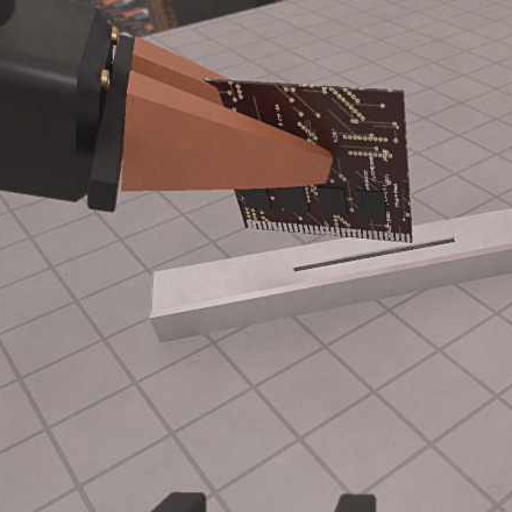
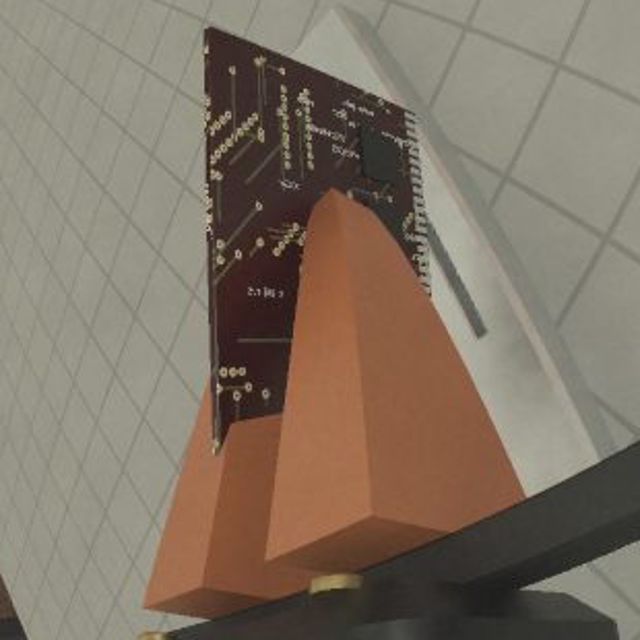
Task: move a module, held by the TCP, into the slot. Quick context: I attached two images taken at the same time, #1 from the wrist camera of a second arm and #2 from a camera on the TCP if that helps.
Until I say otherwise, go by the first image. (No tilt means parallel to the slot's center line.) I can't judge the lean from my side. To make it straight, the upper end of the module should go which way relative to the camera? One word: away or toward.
away
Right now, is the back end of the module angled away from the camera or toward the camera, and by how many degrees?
Toward the camera, 2 degrees
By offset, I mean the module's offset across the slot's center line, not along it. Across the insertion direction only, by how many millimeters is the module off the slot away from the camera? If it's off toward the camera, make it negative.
-6 mm
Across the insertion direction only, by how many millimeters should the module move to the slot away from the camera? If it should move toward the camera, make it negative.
+6 mm
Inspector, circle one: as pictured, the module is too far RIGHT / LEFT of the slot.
Left
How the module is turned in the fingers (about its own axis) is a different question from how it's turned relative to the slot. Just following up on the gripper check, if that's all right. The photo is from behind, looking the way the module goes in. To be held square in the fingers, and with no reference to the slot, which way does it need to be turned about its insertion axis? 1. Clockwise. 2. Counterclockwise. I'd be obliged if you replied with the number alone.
2
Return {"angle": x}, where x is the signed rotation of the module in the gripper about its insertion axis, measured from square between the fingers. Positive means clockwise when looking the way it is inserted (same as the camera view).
{"angle": 26}
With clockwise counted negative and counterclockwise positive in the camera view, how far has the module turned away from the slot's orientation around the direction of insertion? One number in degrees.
-26°
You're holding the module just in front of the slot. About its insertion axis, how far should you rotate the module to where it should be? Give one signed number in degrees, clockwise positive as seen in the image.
-26°
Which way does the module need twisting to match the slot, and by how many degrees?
Counterclockwise, 26°
